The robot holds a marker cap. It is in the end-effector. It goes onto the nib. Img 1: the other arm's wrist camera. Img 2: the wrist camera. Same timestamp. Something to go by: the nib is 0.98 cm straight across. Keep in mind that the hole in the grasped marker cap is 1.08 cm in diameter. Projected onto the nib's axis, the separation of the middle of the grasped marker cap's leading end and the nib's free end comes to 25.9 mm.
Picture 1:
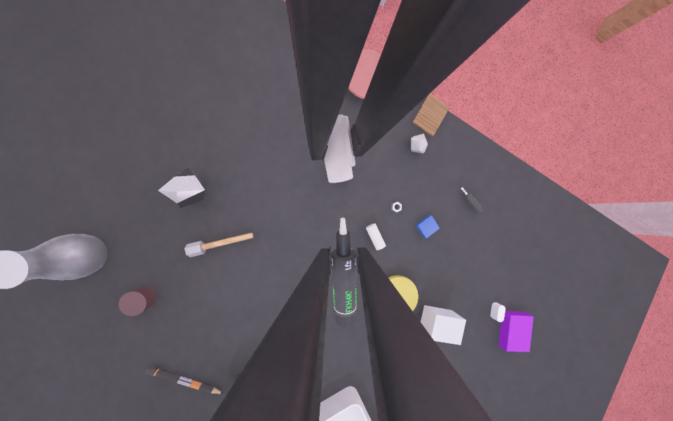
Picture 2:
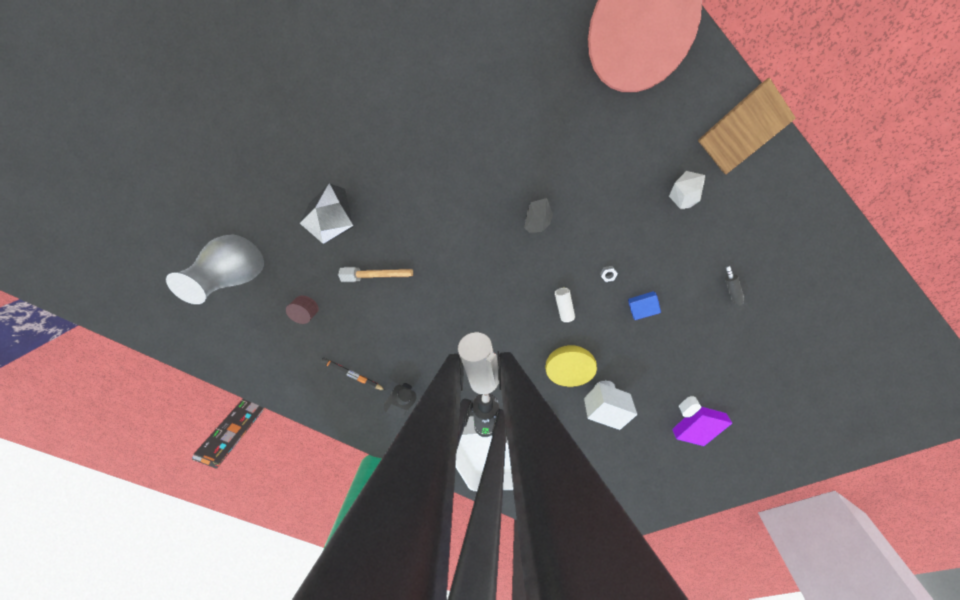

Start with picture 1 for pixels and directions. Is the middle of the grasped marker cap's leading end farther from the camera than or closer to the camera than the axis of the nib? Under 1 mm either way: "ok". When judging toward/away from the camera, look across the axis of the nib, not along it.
Closer

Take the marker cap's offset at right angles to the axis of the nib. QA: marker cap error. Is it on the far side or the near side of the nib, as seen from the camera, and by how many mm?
Near side, 1.7 mm

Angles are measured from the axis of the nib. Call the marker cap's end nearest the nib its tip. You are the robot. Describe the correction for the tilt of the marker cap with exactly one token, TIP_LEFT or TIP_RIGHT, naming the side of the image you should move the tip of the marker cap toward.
TIP_LEFT

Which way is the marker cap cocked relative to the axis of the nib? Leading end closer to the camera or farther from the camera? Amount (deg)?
4.1 deg closer

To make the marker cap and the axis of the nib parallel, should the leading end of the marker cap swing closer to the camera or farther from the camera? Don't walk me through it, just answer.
Farther
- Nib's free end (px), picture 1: (342, 218)
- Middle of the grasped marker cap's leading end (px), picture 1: (340, 179)
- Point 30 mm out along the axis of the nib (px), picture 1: (341, 172)
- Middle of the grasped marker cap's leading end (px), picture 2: (484, 381)
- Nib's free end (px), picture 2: (485, 393)
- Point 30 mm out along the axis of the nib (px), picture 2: (486, 375)
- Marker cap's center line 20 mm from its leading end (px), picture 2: (479, 362)
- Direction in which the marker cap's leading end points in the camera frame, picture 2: [0.11, 0.62, 0.77]
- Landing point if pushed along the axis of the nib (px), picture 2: (484, 396)
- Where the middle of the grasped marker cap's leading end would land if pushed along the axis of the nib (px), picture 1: (342, 219)
